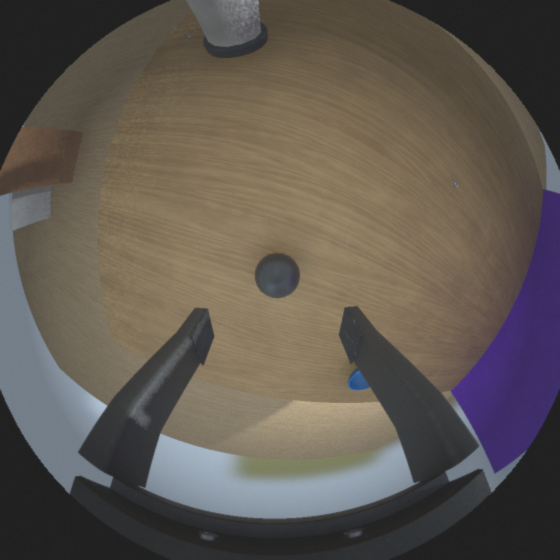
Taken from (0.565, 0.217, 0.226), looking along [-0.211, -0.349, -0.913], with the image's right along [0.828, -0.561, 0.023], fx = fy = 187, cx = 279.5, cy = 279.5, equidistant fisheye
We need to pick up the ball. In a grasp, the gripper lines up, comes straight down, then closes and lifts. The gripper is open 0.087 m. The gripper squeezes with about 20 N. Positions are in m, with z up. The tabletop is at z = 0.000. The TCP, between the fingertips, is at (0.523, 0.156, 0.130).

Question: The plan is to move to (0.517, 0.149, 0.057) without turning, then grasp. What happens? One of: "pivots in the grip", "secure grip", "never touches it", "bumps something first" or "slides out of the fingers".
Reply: never touches it

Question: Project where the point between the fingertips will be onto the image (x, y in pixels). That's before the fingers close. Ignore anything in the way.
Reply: (274, 287)

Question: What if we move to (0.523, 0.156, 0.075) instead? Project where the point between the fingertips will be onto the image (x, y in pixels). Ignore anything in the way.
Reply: (276, 286)

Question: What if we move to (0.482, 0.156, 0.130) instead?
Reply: (229, 348)

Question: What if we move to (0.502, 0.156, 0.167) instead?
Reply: (245, 381)

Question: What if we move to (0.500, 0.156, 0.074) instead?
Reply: (256, 298)
